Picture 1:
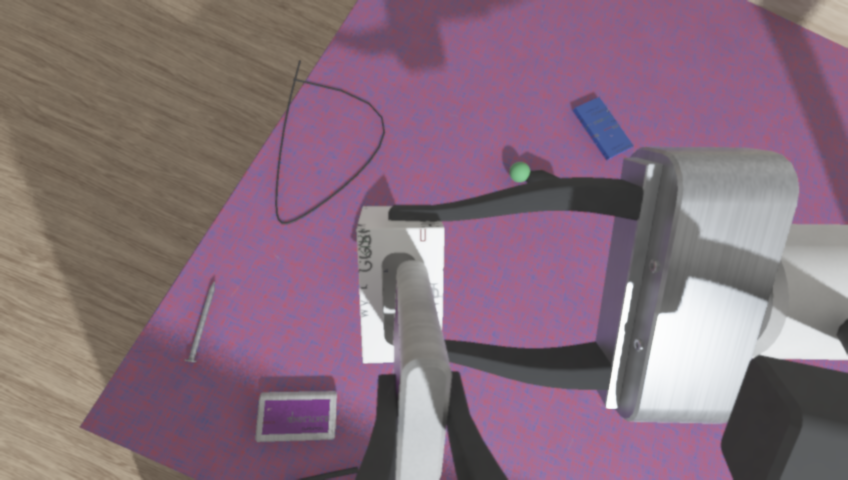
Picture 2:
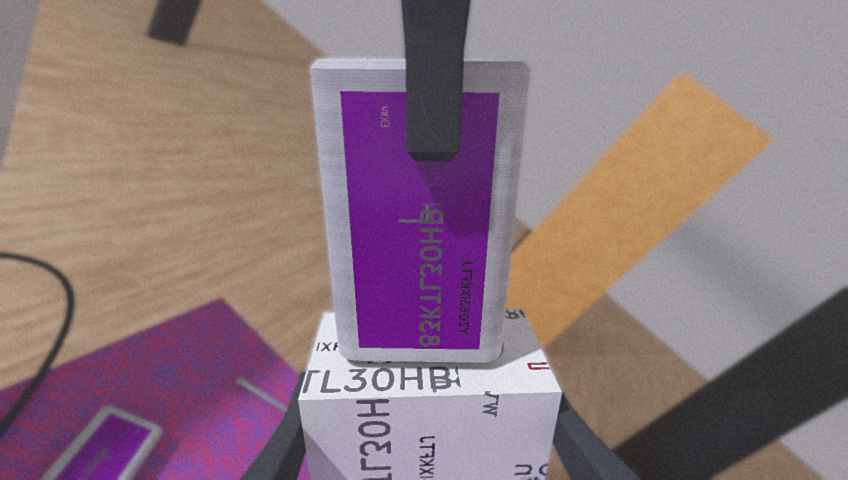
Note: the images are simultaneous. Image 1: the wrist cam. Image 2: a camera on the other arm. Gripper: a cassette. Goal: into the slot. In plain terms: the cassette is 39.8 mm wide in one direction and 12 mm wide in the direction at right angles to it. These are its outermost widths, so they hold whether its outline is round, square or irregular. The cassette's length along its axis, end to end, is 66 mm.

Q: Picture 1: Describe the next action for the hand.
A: Twist the cassette 4° counterclockwise, as seen from its back end. Move the cassette 4.0 mm left and 1.5 mm closer to the camera. Then push it straight in.

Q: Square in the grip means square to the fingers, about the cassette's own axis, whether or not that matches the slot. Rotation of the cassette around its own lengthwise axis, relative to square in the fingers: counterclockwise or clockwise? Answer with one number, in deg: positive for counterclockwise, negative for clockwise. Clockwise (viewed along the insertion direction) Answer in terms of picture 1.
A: -4

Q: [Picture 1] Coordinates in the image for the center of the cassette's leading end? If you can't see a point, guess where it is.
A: (410, 306)

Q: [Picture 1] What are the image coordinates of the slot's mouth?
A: (399, 301)

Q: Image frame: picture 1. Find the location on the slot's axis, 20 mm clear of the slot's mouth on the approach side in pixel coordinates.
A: (400, 326)

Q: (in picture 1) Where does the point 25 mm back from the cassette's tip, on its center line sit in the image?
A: (413, 340)

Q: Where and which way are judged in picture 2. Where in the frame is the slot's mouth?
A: (424, 344)

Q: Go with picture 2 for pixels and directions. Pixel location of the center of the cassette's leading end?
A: (419, 348)

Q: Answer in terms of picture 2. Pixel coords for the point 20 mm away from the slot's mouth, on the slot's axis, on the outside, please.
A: (424, 277)

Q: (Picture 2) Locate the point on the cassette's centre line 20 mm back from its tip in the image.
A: (419, 279)

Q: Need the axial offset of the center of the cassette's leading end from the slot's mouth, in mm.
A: 1.8

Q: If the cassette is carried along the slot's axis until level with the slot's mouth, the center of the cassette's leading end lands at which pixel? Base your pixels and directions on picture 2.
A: (419, 354)

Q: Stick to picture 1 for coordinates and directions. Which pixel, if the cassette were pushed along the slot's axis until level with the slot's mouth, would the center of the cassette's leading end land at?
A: (409, 303)
